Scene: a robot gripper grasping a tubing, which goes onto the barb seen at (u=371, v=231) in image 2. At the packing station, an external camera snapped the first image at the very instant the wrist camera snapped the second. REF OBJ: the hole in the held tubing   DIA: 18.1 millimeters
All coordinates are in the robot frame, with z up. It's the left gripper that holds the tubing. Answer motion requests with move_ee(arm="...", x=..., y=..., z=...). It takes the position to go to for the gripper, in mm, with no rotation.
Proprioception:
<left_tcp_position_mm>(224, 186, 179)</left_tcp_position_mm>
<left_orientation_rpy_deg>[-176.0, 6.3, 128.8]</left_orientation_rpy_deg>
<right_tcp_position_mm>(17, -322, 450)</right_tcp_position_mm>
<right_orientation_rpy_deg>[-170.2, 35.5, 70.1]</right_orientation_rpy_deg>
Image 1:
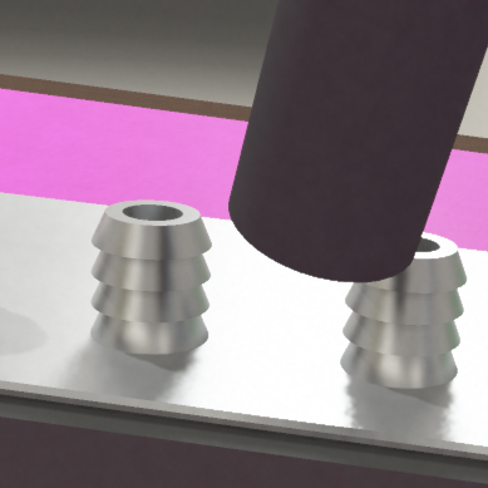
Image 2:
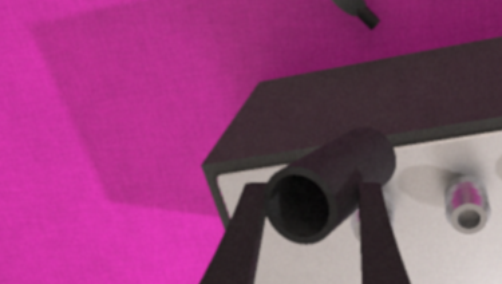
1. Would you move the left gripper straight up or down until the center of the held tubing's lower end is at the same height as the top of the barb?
move_ee(arm="left", x=224, y=186, z=167)

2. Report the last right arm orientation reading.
[-170.2, 35.5, 70.1]

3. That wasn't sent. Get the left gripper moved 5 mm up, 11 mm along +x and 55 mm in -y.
move_ee(arm="left", x=235, y=131, z=184)
